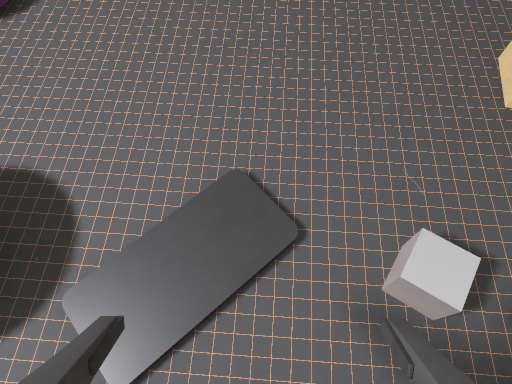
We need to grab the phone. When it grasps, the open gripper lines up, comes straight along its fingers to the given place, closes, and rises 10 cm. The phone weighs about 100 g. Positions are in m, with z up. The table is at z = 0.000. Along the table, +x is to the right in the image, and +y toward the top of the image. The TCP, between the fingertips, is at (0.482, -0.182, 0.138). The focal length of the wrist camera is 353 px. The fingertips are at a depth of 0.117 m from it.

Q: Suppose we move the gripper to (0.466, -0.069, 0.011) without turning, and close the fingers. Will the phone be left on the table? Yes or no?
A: Yes

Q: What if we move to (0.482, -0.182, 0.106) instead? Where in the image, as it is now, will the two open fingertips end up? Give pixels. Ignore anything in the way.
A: (150, 331) and (357, 333)

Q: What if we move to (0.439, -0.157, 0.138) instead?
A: (20, 247) and (251, 249)
